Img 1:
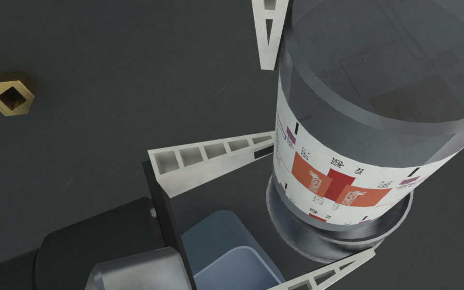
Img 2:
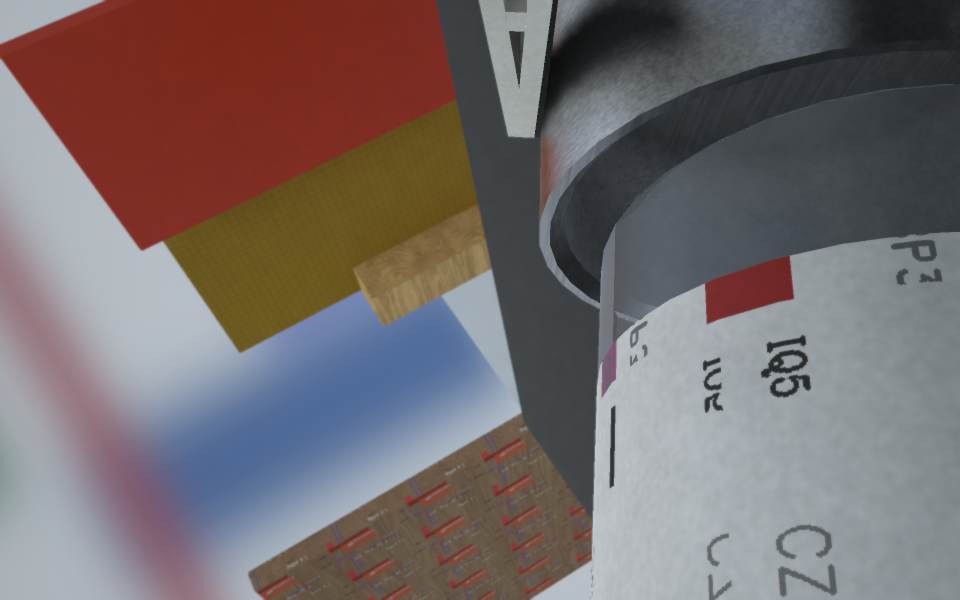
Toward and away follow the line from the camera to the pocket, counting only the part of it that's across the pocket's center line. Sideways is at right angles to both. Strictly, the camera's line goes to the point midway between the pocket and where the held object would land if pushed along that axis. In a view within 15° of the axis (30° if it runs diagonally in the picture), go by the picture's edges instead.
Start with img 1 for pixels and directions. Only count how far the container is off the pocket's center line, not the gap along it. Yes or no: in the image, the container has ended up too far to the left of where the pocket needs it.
Yes

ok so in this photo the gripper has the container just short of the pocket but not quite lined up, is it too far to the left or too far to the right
too far to the left

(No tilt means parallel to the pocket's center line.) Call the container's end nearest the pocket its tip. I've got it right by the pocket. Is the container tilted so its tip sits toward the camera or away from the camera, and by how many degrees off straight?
Tip away from the camera, 6°

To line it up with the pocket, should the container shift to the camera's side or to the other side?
the other side

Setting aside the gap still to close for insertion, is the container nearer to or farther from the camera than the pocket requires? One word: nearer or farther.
nearer
